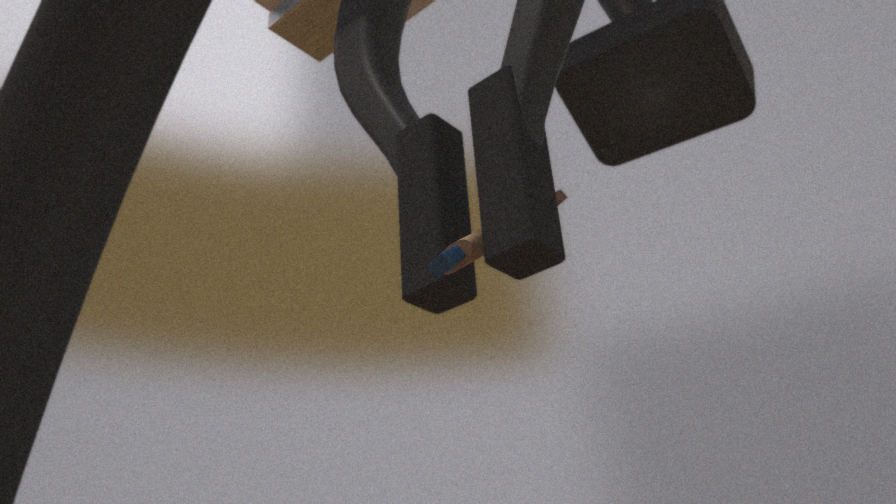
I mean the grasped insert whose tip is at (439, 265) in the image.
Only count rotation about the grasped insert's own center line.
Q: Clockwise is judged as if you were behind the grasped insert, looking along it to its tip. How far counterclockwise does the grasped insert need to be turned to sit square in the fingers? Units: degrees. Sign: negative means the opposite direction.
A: 15.2
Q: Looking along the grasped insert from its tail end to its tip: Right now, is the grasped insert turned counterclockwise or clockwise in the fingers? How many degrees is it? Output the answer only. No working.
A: Clockwise, 15.2°
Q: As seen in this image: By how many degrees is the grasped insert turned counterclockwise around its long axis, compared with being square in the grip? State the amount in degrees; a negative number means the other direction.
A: 15.2
